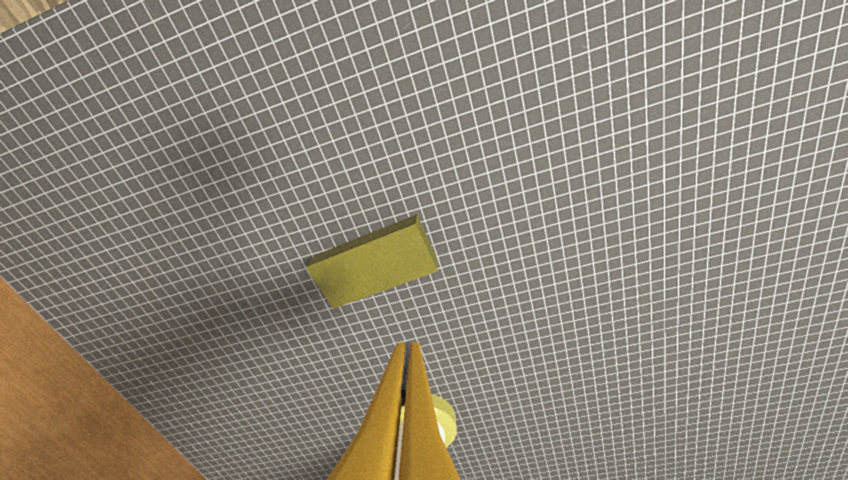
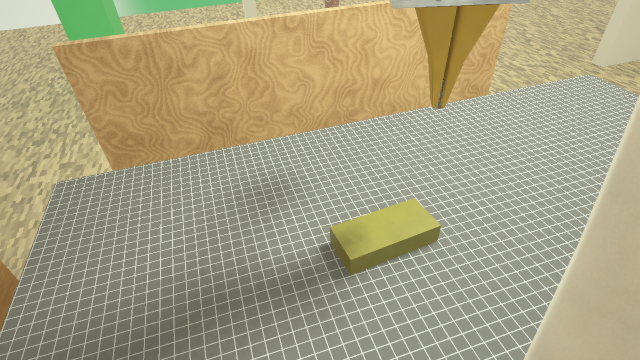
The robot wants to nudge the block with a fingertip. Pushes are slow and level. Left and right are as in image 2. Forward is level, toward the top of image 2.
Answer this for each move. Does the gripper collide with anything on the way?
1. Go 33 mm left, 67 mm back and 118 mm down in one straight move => No.
